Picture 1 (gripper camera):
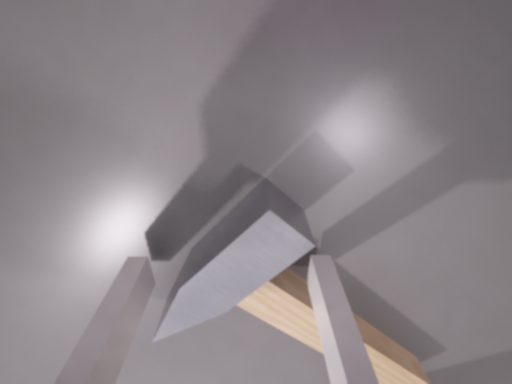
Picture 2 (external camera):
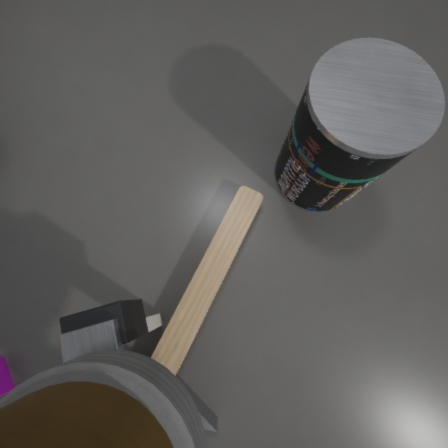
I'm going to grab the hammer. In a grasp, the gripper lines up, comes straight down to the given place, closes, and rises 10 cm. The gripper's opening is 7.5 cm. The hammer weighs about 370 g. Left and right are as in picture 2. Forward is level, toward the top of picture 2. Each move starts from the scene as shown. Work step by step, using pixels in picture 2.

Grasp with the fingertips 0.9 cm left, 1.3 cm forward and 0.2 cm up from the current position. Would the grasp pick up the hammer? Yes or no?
Open fingertips: (140, 310) and (162, 414)
Their height above the table: 1.0 cm
Way in: a finger hits the hammer at (169, 420).
Answer: No

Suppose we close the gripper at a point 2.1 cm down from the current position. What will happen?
Open fingertips: (157, 325) and (178, 421)
Their height above the table: -1.3 cm
Way in: a finger hits the table at (162, 323).
Answer: A finger hits the table on the way in.
